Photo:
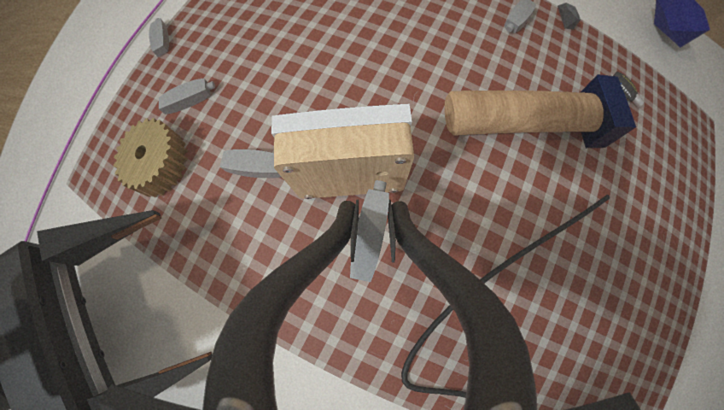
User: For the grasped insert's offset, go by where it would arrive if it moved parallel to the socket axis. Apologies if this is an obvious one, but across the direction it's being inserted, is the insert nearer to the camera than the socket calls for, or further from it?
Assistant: nearer

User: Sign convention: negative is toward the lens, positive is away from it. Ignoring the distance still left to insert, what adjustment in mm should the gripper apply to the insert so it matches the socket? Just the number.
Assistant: 3.6

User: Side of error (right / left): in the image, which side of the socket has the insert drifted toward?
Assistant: Left

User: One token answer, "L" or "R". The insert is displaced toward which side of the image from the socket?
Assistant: L

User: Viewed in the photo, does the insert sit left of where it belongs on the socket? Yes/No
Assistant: Yes

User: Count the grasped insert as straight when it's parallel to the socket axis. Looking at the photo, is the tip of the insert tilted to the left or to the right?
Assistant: To the right.

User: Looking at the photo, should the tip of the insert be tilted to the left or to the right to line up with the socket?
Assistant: To the left.

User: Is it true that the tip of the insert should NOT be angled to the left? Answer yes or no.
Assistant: no

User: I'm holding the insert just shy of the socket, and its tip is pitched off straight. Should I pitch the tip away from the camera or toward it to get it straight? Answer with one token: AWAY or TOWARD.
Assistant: AWAY

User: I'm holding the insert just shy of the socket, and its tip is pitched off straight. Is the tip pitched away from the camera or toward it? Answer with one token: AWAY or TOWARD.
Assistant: TOWARD
